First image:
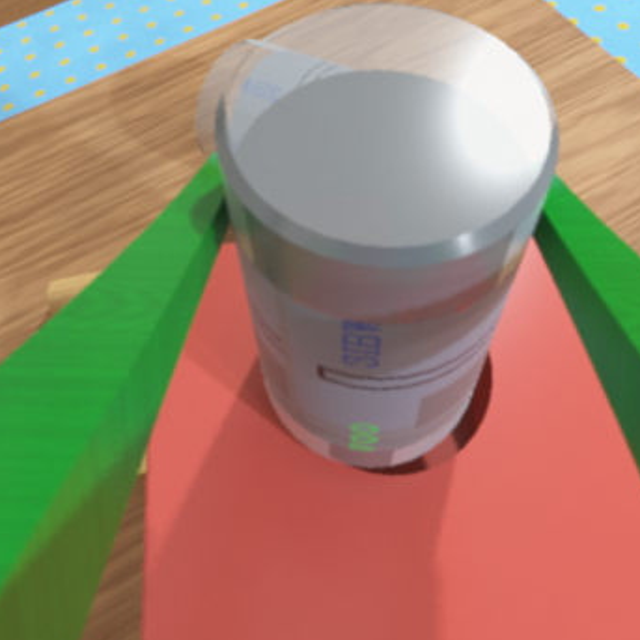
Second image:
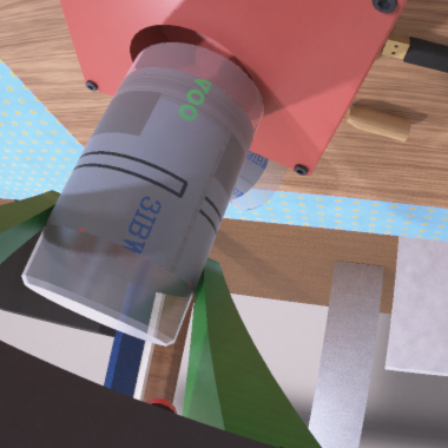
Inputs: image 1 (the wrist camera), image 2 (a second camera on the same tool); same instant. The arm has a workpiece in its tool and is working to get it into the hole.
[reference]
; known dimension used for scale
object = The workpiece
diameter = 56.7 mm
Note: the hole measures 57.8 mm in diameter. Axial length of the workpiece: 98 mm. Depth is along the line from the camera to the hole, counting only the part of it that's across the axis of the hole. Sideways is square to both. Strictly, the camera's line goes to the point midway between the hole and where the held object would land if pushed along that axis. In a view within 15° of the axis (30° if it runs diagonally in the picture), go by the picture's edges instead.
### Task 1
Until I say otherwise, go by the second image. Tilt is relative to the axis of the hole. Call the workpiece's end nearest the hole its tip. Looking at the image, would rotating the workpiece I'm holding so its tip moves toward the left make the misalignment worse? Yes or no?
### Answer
Yes
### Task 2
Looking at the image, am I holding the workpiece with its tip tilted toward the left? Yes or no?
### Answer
Yes
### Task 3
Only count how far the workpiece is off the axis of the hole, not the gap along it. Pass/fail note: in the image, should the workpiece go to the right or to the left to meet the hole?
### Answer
To the left
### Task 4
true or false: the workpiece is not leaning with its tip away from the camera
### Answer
false
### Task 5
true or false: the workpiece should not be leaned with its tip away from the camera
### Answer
true
